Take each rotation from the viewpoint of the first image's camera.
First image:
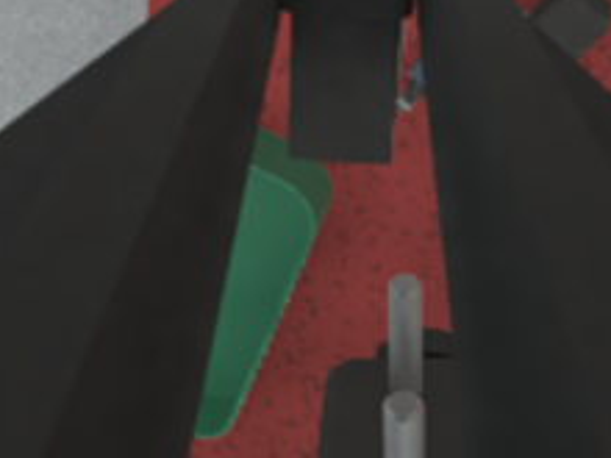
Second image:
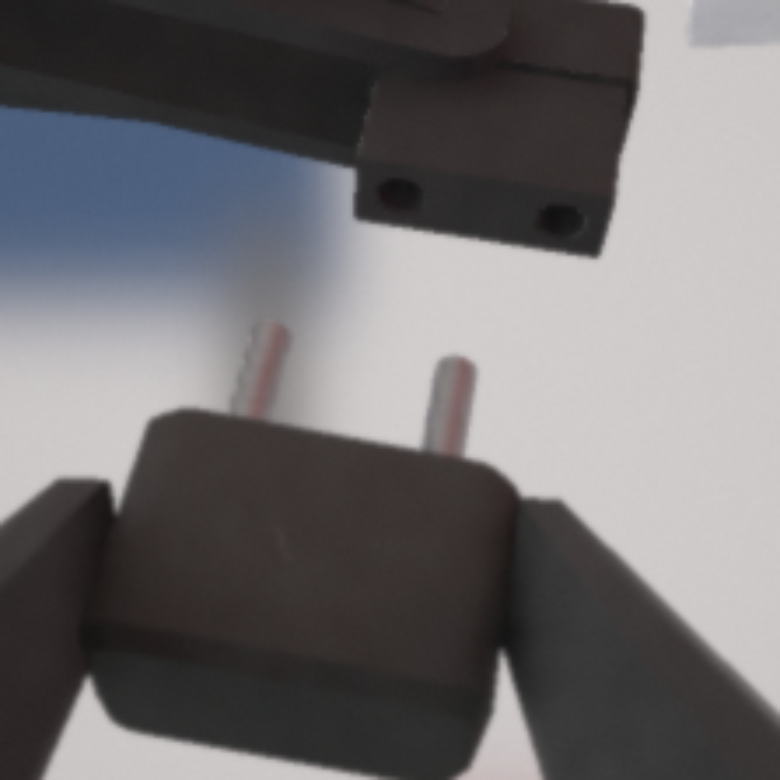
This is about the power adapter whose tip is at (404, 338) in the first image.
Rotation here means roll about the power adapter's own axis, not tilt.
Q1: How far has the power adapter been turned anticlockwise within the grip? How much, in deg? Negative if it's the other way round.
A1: 0
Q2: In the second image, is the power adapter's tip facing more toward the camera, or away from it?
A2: away
